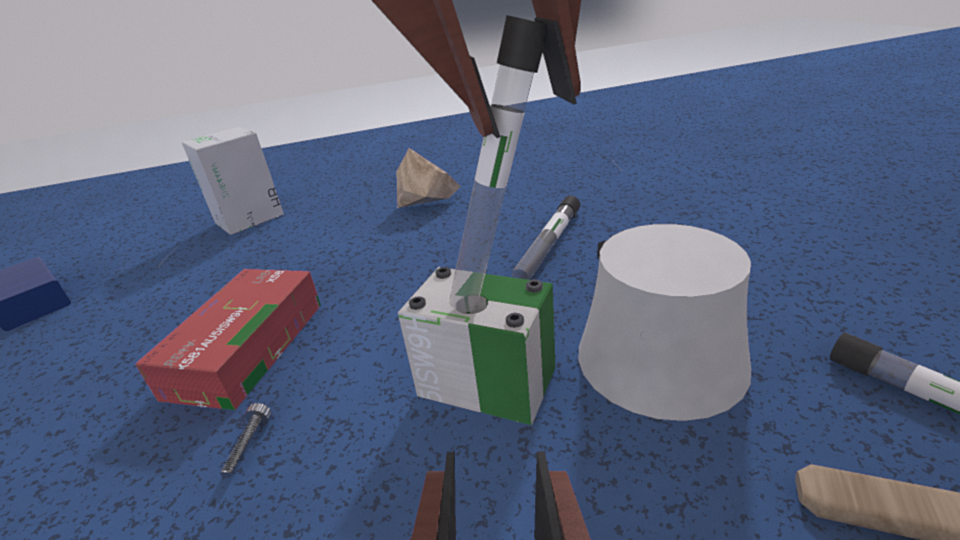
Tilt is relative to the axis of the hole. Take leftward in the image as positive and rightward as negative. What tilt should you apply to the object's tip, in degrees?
-18°

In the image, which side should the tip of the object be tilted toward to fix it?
Right

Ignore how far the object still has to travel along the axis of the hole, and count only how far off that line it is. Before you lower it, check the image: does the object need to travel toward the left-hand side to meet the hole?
No

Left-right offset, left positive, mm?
3.4 mm

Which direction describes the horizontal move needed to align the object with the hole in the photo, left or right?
Right

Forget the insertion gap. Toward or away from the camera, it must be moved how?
Away from the camera

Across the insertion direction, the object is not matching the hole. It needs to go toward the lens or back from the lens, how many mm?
Back from the lens, 2.9 mm.

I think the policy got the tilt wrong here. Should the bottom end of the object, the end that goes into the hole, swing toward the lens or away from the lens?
away
